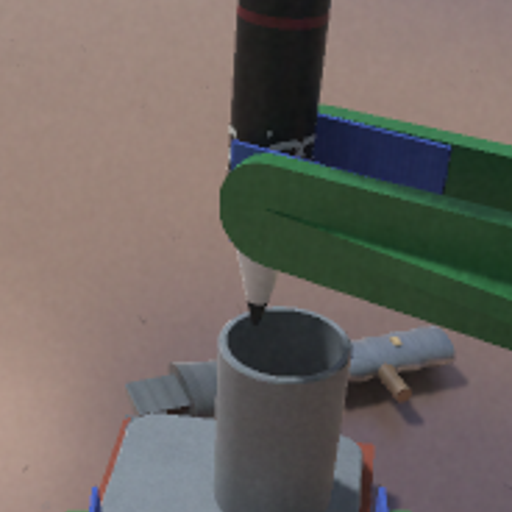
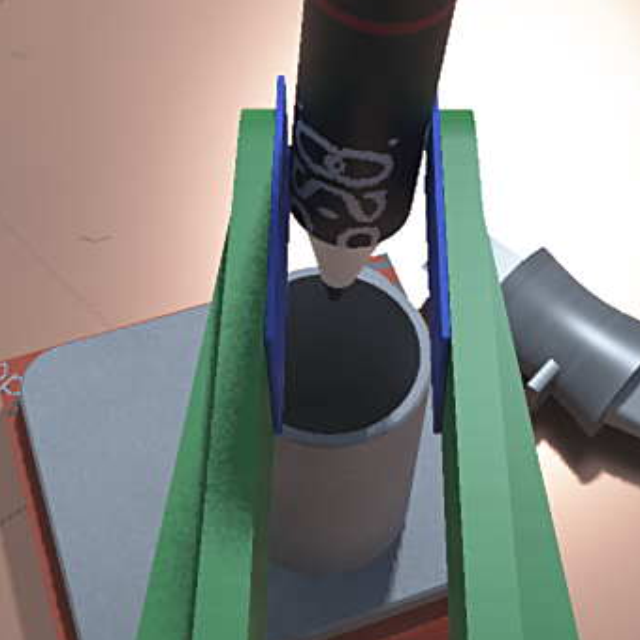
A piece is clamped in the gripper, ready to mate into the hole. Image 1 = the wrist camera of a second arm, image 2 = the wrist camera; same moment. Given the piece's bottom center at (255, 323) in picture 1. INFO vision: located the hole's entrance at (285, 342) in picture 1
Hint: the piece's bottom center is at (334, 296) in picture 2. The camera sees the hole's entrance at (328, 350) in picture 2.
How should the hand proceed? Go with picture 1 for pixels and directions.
Tilt the piece's tail end 3° closer to the camera, pivoting on its bottom. Shift the piece 5.7 mm right and 3.2 mm closer to the camera. Then slide it straight in.
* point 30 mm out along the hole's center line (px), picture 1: (299, 183)
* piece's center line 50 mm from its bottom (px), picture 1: (282, 26)
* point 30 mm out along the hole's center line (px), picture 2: (337, 193)
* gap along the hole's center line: 1.5 mm
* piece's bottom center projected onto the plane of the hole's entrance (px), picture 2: (334, 303)
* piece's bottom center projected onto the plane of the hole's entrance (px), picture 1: (255, 330)
